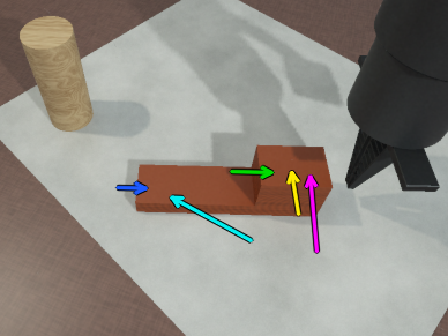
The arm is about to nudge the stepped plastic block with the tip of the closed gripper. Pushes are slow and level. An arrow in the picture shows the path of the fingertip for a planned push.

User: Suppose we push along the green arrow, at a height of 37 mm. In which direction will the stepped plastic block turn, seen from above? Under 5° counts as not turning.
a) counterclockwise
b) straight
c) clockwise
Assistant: b

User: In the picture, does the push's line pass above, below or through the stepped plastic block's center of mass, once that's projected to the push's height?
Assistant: Through it

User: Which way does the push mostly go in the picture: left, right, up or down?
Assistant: right

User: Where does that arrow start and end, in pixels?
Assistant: From (231, 171) to (271, 172)
